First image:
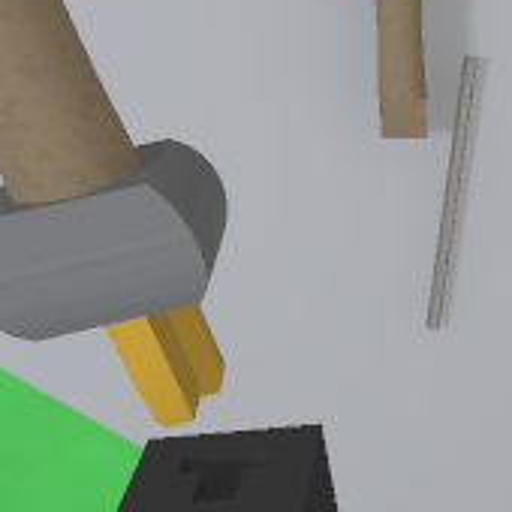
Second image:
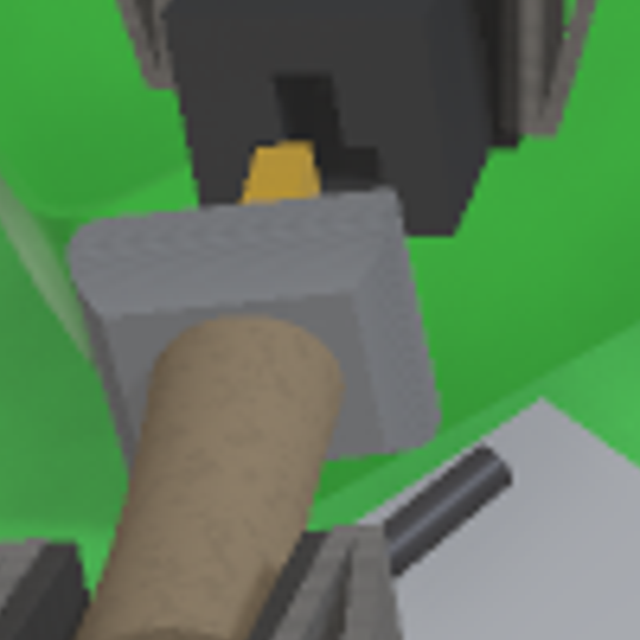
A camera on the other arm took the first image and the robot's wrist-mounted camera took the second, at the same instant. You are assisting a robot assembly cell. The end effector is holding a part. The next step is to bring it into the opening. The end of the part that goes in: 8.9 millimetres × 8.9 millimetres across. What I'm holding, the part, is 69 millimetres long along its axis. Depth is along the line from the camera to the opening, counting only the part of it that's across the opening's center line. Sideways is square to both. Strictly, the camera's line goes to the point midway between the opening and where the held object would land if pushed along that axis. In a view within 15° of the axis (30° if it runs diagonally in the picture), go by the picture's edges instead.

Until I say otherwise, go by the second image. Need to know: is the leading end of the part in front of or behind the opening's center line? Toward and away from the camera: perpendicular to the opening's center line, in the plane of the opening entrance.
In front

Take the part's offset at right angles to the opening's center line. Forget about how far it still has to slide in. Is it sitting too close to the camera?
Yes

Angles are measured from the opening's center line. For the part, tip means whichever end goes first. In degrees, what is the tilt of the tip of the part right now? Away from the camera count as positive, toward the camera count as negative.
+6°

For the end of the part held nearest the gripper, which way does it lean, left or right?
right

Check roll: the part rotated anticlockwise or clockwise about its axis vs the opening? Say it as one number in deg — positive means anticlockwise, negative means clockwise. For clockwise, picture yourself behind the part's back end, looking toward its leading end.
+3
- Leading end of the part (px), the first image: x=184, y=407
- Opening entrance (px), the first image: x=221, y=476
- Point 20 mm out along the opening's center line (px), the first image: x=181, y=317
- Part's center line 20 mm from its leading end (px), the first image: x=106, y=241
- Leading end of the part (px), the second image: x=298, y=186
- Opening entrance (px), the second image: x=311, y=129
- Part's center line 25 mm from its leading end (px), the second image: x=252, y=371
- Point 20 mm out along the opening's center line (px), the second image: x=234, y=269
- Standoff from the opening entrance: 9.6 mm
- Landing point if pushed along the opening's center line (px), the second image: x=332, y=121
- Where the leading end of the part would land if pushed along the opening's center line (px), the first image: x=203, y=481
